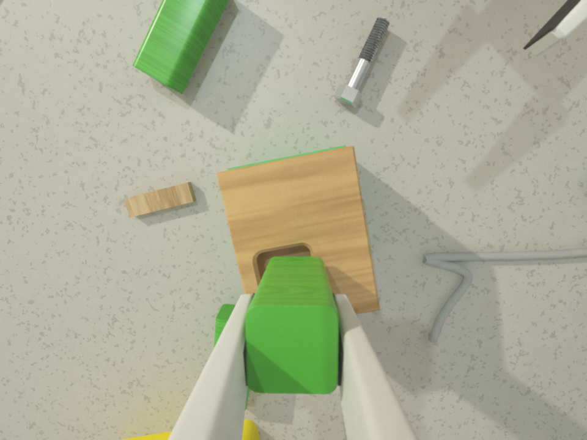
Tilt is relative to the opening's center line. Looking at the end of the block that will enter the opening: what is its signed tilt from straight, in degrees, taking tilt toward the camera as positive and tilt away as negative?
-5°

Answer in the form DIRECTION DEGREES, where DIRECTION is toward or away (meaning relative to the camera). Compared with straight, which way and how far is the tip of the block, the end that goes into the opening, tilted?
away 5

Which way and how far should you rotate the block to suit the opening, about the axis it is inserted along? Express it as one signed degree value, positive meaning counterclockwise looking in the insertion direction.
+11°

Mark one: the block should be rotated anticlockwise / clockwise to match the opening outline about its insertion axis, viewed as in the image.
anticlockwise

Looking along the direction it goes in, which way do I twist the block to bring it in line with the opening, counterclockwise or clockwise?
Twist it 11° counterclockwise.

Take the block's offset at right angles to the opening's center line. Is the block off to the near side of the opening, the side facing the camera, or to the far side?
far

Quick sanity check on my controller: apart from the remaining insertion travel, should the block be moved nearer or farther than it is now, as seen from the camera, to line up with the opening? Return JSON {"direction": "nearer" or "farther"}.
{"direction": "nearer"}

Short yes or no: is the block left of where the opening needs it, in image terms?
No
